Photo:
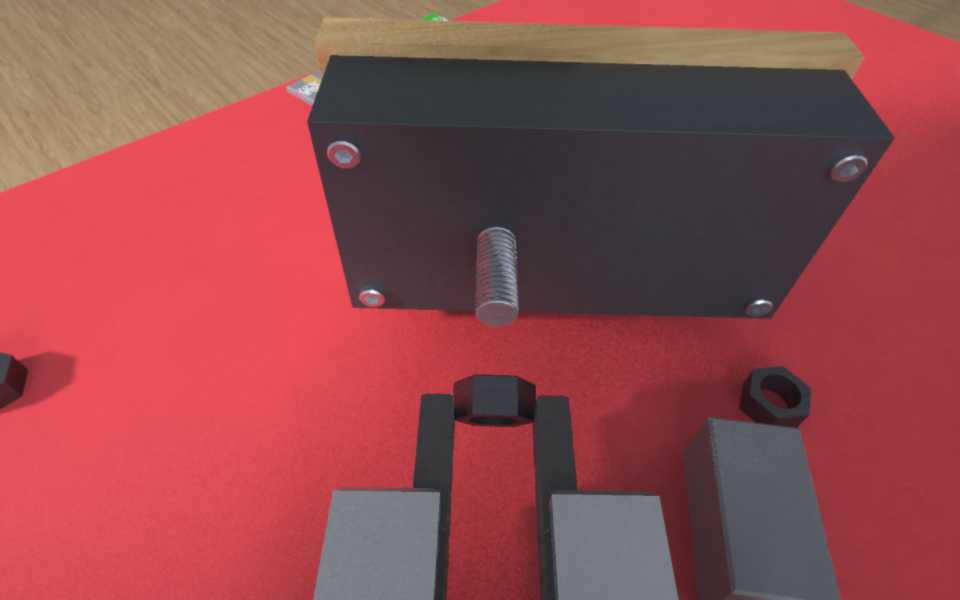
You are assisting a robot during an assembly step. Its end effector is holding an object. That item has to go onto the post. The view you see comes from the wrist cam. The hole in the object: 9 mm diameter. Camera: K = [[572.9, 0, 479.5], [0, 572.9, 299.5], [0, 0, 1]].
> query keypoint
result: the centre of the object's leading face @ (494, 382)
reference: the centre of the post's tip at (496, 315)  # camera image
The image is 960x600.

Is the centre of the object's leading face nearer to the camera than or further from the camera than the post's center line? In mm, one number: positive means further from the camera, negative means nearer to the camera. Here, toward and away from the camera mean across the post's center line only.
7
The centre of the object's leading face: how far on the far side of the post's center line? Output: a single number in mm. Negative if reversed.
7
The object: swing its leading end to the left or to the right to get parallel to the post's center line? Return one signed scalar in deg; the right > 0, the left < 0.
-1
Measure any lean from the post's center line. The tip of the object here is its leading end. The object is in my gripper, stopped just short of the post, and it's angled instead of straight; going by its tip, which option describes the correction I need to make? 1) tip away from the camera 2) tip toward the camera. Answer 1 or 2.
1
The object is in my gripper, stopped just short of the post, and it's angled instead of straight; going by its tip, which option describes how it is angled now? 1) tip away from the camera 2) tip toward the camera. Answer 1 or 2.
2
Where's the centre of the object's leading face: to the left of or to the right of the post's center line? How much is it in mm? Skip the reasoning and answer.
0 mm
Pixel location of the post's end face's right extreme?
(518, 315)
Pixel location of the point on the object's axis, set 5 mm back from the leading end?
(494, 410)
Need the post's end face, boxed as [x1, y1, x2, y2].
[475, 301, 518, 327]
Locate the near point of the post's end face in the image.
(496, 301)
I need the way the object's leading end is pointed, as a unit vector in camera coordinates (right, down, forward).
[0.03, -0.93, 0.36]
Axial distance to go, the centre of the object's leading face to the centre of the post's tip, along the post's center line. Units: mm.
10 mm
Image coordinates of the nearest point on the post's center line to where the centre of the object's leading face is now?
(497, 361)
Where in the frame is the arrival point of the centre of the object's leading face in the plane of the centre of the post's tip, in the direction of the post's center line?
(494, 337)
